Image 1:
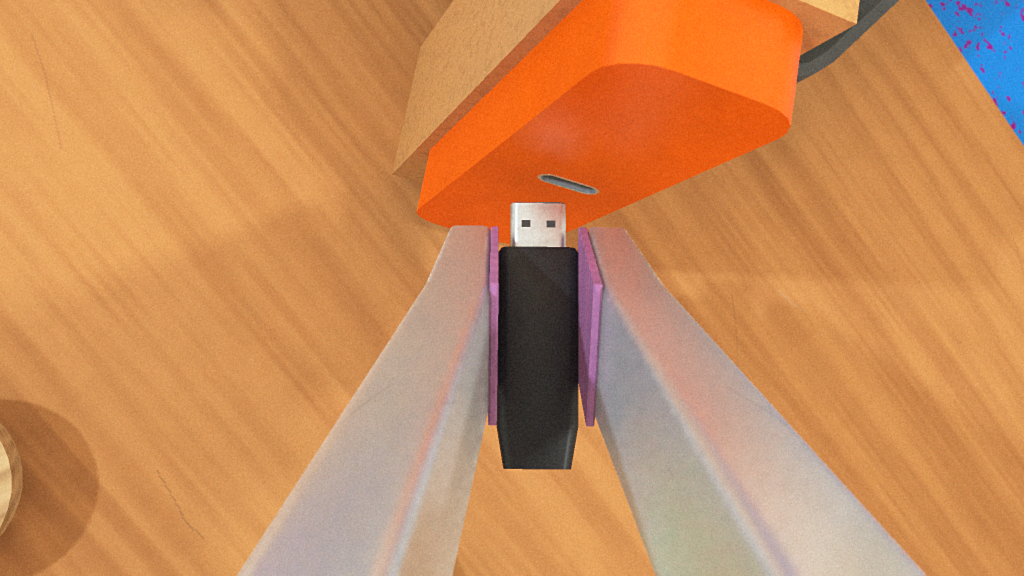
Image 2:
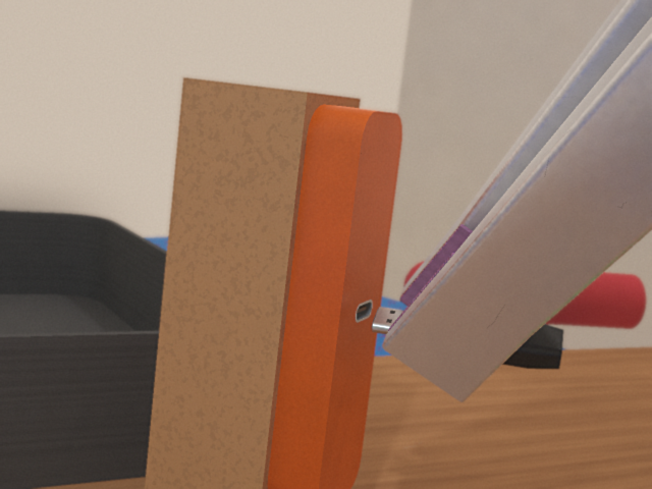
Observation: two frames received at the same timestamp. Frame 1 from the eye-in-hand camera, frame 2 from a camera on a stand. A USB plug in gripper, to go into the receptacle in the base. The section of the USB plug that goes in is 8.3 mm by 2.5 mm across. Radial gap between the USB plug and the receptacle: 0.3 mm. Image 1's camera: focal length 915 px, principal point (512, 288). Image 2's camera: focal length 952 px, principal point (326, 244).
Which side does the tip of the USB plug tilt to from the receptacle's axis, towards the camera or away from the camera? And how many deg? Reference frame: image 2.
towards, 10 degrees
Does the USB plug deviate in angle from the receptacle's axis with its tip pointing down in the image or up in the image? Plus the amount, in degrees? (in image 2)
down, 3 degrees
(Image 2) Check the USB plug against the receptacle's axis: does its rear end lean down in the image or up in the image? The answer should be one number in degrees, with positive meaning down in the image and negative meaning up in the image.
-3
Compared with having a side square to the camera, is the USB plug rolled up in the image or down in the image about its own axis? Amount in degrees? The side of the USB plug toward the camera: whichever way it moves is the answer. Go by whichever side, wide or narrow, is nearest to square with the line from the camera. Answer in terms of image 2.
down, 32 degrees
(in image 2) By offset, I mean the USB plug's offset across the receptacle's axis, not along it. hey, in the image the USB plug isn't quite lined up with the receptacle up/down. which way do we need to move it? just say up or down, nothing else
up
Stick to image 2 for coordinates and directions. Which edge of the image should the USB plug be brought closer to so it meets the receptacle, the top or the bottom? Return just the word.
top
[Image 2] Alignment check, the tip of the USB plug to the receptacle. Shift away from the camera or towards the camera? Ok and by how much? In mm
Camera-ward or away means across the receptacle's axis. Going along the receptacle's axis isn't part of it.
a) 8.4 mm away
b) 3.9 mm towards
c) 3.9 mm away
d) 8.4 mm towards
c
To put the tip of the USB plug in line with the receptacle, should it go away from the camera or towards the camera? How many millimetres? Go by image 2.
away, 3.9 mm
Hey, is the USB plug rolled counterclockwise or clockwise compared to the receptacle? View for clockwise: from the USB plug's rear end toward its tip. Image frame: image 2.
counterclockwise
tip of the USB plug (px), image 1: (538, 203)
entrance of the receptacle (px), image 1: (568, 184)
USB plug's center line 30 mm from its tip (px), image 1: (537, 407)
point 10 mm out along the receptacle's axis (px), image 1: (557, 247)
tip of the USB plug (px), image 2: (375, 319)
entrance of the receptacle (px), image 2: (363, 310)
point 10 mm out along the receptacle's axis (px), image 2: (407, 320)
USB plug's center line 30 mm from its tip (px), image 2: (519, 342)
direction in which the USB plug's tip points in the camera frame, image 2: [-0.97, -0.14, 0.21]
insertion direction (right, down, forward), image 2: [-0.91, -0.17, 0.38]
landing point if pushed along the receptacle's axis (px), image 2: (356, 315)
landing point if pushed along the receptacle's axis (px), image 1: (543, 177)
